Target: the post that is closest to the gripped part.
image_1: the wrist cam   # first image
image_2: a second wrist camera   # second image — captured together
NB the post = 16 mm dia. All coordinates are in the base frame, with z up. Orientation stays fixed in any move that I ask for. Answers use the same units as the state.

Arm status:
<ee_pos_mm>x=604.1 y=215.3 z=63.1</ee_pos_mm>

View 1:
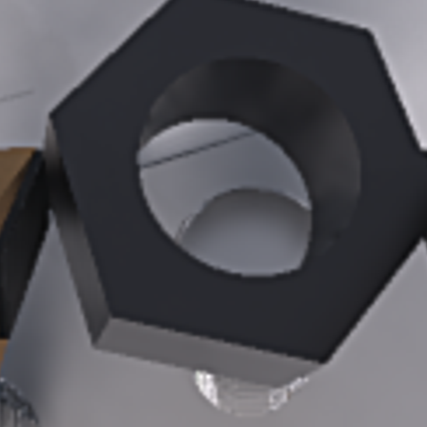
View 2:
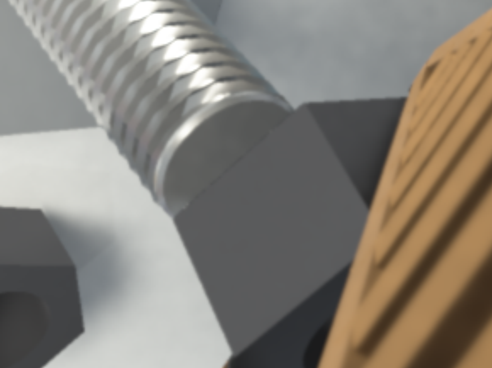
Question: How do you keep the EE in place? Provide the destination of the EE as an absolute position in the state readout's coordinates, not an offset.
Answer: x=604.1 y=215.3 z=63.1
